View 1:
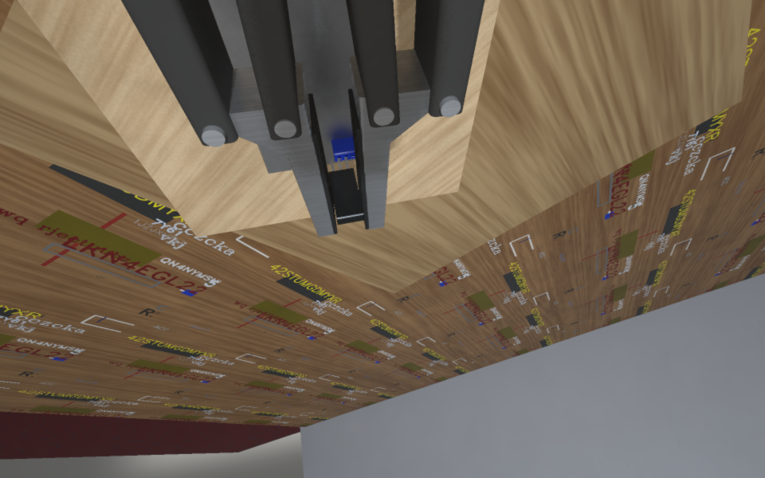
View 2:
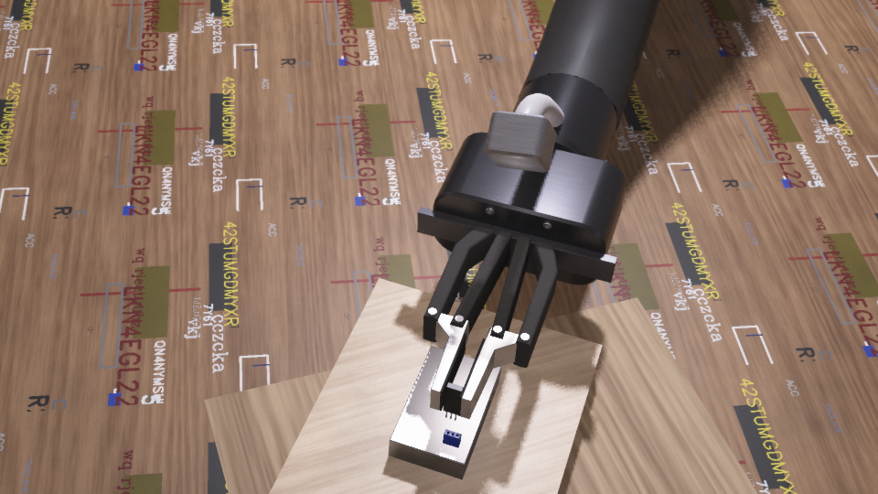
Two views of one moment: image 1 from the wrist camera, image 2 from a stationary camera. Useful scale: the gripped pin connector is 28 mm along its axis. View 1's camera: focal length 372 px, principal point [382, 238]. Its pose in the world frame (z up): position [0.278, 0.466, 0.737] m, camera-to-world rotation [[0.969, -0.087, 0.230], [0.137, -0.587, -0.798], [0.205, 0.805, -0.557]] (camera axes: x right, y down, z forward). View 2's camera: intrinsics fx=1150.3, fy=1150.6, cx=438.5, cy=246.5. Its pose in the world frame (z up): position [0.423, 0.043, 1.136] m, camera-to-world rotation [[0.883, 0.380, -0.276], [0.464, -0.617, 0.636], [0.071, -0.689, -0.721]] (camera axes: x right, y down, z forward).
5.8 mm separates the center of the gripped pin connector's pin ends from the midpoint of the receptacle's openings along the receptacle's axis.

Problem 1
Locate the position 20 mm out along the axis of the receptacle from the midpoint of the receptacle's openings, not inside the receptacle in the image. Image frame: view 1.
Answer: [355, 196]
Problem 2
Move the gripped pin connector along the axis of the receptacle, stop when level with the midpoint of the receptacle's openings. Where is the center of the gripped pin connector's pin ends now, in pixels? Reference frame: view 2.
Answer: [449, 425]
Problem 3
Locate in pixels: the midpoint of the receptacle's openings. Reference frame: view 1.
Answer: [346, 156]
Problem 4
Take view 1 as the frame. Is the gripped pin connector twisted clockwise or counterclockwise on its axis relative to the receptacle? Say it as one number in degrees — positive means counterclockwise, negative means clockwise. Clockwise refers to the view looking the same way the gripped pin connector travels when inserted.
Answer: 0
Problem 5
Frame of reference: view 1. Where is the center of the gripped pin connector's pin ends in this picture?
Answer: [338, 158]
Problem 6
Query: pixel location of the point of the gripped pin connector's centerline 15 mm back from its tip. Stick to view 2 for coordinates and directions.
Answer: [453, 401]
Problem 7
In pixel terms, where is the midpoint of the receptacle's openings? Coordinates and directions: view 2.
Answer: [452, 434]
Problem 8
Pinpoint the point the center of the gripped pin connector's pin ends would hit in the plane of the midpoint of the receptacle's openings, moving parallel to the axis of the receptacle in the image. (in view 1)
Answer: [336, 147]
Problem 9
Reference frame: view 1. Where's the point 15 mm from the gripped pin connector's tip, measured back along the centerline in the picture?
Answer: [344, 189]
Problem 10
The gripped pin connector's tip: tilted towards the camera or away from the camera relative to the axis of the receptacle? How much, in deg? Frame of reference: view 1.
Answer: 0°
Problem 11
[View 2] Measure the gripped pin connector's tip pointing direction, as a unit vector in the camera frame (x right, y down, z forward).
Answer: [-0.07, 0.69, 0.72]
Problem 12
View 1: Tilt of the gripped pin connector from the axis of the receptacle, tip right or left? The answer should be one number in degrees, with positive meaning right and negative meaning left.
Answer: 0
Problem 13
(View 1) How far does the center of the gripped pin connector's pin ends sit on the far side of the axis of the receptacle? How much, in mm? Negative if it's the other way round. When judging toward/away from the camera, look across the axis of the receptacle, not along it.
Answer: -5.0
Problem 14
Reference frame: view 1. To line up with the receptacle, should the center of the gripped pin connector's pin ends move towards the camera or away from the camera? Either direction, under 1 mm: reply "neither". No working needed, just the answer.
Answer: Away
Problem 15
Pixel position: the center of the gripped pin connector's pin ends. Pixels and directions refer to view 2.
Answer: [450, 418]
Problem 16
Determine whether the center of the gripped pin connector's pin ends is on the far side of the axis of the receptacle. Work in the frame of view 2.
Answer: Yes
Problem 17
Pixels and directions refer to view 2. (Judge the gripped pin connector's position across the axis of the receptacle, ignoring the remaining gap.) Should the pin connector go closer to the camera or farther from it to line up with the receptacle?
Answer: Closer
